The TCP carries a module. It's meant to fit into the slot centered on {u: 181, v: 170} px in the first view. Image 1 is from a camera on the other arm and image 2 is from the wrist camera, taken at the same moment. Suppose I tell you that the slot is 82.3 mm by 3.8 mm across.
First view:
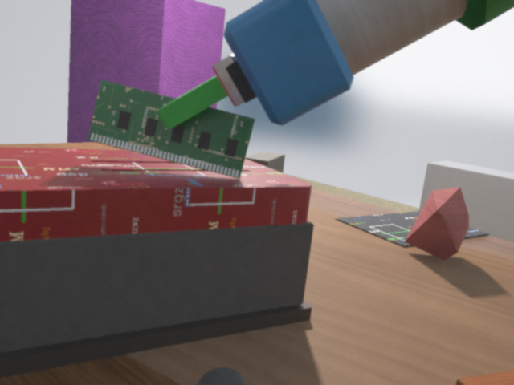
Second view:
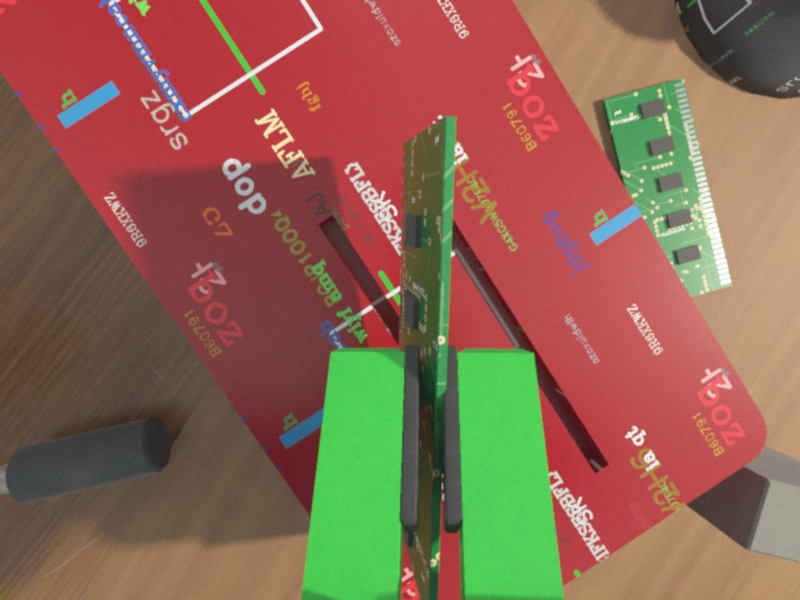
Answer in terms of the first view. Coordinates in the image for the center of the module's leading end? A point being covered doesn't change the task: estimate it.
[163, 159]

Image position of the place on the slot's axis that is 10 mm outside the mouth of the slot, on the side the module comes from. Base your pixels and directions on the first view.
[182, 151]

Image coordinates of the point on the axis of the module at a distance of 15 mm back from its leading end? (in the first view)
[170, 130]

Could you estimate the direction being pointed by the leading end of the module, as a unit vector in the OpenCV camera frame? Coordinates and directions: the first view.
[-0.25, 0.97, 0.08]

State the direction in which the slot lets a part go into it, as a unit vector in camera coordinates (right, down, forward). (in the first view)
[-0.11, 0.97, 0.21]

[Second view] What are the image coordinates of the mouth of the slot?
[427, 374]

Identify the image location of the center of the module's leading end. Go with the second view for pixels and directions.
[402, 341]

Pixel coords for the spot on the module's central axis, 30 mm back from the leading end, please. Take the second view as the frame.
[438, 394]

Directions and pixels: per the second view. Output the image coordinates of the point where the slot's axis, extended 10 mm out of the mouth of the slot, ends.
[432, 384]

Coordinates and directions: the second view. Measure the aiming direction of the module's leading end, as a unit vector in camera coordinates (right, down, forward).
[-0.18, -0.19, 0.97]

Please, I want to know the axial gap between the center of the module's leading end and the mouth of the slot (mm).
5.6 mm

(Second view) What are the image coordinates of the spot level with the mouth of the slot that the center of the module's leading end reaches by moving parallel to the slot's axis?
[401, 337]

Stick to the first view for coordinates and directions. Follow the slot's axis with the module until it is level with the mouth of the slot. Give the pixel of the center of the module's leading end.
[163, 170]

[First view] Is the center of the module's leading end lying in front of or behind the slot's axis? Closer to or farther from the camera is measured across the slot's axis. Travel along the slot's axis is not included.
in front

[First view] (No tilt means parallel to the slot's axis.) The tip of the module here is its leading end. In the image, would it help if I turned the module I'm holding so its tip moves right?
Yes

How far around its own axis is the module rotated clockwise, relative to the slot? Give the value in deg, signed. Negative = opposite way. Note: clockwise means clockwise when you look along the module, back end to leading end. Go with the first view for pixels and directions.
33

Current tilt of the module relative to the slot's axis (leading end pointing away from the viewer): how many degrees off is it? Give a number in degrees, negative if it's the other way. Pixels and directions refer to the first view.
-6

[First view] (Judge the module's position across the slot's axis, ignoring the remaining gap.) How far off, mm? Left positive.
9.3 mm

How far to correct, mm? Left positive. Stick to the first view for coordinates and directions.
-9.3 mm

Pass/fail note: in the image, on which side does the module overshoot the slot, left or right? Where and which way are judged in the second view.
Left

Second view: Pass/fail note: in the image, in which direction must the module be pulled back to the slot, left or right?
Right
